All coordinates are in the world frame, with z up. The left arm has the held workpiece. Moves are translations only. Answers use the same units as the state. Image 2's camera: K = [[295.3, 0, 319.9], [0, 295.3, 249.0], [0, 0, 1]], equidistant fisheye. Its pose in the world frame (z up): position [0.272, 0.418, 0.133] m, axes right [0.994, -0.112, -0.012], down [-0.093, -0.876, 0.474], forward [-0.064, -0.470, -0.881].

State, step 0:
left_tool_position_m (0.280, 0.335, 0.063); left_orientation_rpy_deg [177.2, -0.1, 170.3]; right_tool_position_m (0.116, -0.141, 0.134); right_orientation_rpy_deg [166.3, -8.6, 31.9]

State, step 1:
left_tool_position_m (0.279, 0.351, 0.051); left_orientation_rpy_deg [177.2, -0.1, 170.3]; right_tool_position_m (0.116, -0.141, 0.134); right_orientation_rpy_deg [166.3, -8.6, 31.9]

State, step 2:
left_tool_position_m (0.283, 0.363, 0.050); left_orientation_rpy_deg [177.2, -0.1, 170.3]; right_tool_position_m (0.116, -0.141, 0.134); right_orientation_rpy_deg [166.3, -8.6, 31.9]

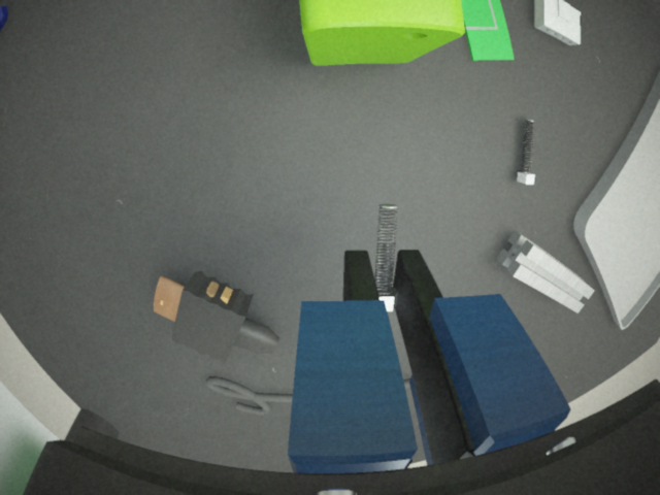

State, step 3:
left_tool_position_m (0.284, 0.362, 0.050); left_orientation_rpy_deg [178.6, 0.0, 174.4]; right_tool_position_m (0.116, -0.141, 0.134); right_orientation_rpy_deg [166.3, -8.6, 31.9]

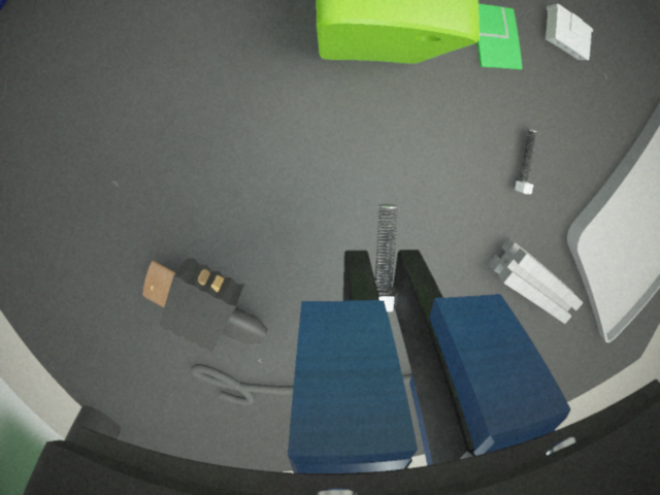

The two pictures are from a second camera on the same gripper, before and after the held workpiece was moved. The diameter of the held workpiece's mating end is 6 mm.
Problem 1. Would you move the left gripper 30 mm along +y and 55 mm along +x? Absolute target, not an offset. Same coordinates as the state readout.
(0.339, 0.392, 0.050)
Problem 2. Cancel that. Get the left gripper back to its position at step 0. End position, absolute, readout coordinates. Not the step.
(0.280, 0.335, 0.063)
